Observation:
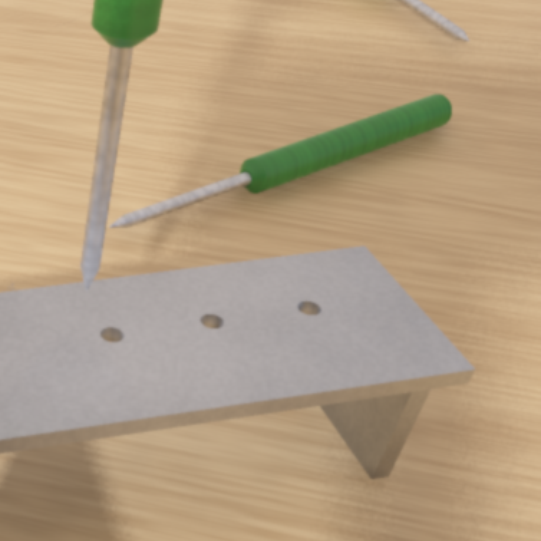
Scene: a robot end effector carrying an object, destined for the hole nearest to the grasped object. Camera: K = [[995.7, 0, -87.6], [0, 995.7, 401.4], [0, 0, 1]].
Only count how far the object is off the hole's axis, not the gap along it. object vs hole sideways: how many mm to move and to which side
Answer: 5 mm, right

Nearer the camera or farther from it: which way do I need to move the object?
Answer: Nearer the camera.
